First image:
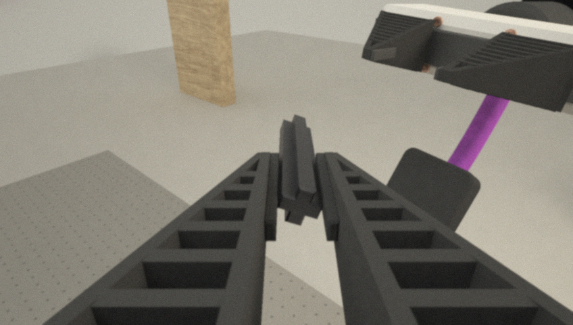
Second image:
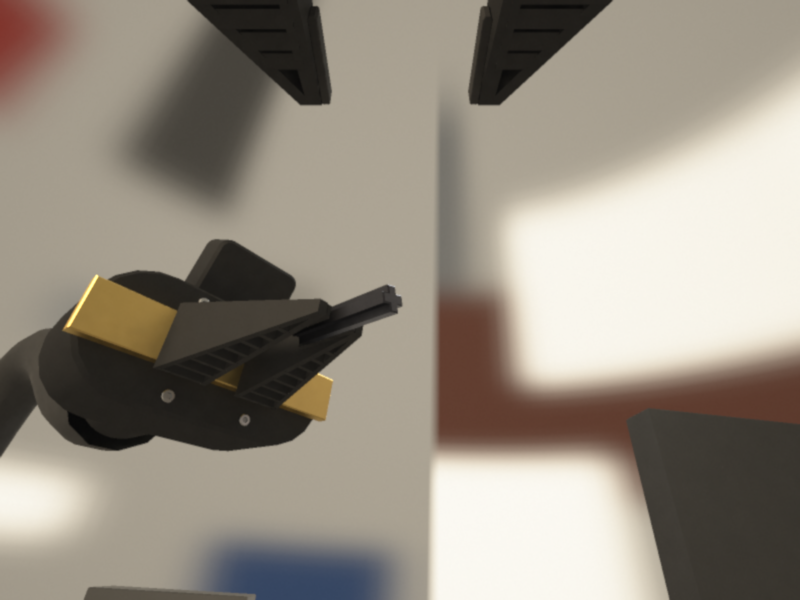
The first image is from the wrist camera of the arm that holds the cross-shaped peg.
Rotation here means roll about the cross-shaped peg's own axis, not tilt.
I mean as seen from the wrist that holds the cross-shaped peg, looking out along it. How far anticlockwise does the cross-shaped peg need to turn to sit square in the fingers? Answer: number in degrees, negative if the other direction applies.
+19

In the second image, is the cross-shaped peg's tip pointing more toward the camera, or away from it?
Toward
